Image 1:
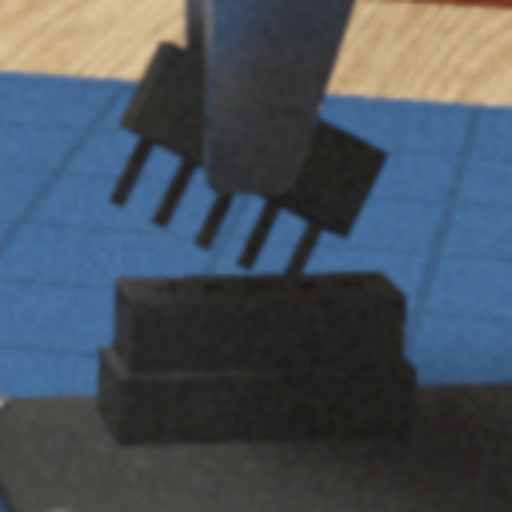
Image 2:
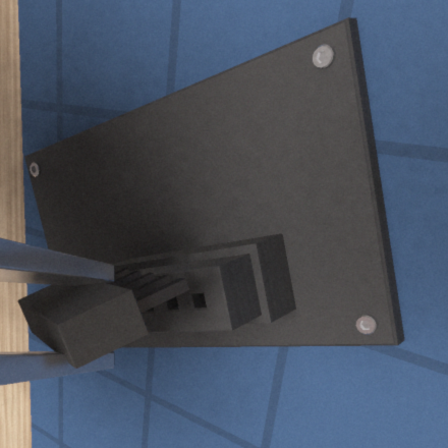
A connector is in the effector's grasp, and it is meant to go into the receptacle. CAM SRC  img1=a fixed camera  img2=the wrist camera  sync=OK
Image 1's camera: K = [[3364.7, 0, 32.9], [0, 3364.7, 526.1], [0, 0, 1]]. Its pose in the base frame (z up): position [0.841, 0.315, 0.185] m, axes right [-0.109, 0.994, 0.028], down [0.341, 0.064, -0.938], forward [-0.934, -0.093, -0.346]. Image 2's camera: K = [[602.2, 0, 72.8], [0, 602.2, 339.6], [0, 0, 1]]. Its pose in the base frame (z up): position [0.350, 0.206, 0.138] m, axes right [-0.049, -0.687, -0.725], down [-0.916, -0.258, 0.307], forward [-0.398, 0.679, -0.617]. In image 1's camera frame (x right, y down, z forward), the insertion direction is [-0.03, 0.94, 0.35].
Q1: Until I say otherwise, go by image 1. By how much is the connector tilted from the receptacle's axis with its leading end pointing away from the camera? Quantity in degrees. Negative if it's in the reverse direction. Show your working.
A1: If it were straight, the connector would be seen about 75° from end-on
It's seen about 91° from end-on
Its tail end leans 91 - 75 = 16° further from the camera, so its leading end points nearer to the camera
Answer: -16
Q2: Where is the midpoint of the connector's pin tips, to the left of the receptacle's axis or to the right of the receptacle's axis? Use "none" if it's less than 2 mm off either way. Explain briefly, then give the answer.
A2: Leading end at (200,247), receptacle at (260,285)
Gap along the axis ≈ 9.1 mm
Pushed straight in, it lands at (198,301)
Its miss has a component of 61.8 px to the left
Scale that way ≈ 6.05 px/mm
Offset = 61.8 / 6.05 = 10.2 mm
Answer: left
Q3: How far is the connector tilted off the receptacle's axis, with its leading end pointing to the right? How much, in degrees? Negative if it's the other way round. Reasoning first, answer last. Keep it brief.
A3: Leading end at (200,247)
10 mm back along its center line: (228,192)
If it were straight, that would be at (203,187)
The difference has a component of 24.6 px to the right
At about 6.16 px/mm, that's 24.6 / 6.16 = 4.0 mm
Its tail end leans asin(4.0 / 10) = 24° that way, so its leading end points to the left
Answer: -24
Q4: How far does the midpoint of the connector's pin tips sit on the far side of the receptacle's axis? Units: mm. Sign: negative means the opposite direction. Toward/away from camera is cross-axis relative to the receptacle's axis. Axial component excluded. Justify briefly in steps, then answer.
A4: Image 1: leading end at (200,247), receptacle at (260,285)
Image 2: leading end at (153,277), receptacle at (146,305)
Let g be the gap along the axis, d the offset away from image 1's camera, and s the offset to the right in image 1
s ≈ -10.2 mm
In image 1 it looks 5.7 mm out along the axis: 0.96 g + 0.28 d = 5.7
In image 2 it looks -5.1 mm across the axis (down is positive): 0.89 d - 0.46 s = -5.1
Solving: g = 9.1 mm, d = -11.0 mm
Answer: -11.0
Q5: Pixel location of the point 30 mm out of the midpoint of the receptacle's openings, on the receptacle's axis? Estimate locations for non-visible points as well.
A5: (270,109)
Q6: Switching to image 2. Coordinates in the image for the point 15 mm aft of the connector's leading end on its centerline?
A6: (93,305)
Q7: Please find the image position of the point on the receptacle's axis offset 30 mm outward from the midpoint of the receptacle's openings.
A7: (56,342)
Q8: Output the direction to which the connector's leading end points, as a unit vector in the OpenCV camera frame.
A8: [0.89, -0.43, 0.17]
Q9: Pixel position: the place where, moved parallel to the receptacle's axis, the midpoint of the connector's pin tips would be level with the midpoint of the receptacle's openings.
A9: (178,267)
